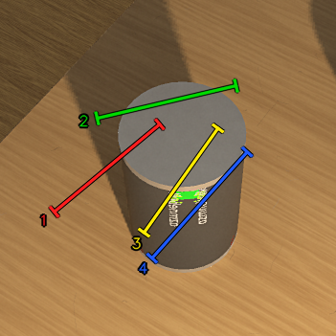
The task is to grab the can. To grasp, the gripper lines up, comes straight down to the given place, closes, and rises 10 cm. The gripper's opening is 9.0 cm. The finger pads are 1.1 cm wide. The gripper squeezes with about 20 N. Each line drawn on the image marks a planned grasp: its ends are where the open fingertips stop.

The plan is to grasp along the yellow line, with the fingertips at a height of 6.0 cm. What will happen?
It's held firmly, and lifts cleanly.
